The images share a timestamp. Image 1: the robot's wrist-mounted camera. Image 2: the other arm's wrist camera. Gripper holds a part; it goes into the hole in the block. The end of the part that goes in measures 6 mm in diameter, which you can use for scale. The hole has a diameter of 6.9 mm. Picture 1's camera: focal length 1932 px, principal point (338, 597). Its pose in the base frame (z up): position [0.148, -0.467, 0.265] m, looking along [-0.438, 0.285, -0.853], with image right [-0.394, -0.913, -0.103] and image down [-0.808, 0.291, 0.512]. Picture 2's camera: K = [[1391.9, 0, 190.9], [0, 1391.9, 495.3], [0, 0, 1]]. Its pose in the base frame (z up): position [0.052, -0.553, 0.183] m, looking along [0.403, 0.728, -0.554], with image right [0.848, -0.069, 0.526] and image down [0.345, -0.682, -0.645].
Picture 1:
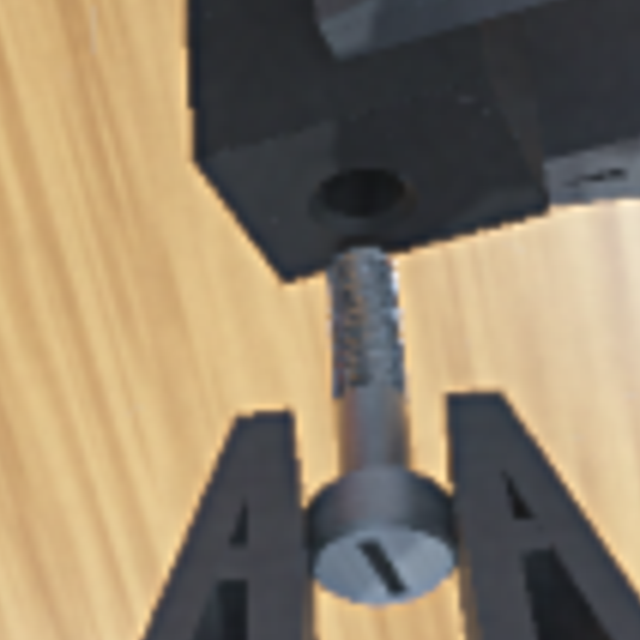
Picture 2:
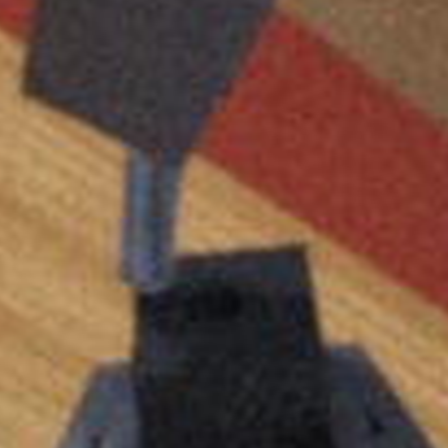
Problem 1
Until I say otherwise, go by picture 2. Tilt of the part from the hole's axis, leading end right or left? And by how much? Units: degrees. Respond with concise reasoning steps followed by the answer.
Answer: Leading end at (144, 277)
10 mm back along its center line: (151, 191)
If it were straight, that would be at (133, 189)
The difference has a component of 17.1 px right
At about 9.99 px/mm, that's 17.1 / 9.99 = 1.7 mm
Its rear end leans asin(1.7 / 10) = 10° that way, so its leading end points left
=> Left, 10°

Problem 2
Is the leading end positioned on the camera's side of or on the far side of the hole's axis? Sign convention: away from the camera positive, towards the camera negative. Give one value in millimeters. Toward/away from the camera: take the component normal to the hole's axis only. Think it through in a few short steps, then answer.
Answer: Picture 2: leading end at (144, 277), hole at (212, 298)
Picture 1: leading end at (361, 271), hole at (362, 202)
Let g be the gap along the axis, d the offset away from picture 2's camera, and s the offset to the right in picture 2
s ≈ -6.9 mm
In picture 2 it looks 2.8 mm out along the axis: 0.86 g + 0.51 d + 0.01 s = 2.8
In picture 1 it looks -0.6 mm across the axis (right is positive): -0.95 d - 0.31 s = -0.6
Solving: g = 1.6 mm, d = 2.9 mm
=> 2.9
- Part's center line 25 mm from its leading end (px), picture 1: (379, 514)
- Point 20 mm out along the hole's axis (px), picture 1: (382, 422)
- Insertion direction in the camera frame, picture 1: [-0.07, -0.91, 0.40]
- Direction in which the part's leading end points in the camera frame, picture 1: [-0.05, -0.83, 0.56]
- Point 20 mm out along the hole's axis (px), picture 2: (197, 114)
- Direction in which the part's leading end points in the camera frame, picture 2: [-0.09, 0.76, 0.65]
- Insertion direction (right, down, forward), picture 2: [0.08, 0.78, 0.62]
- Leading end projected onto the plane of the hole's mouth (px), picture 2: (146, 290)
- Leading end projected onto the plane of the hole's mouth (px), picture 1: (359, 255)
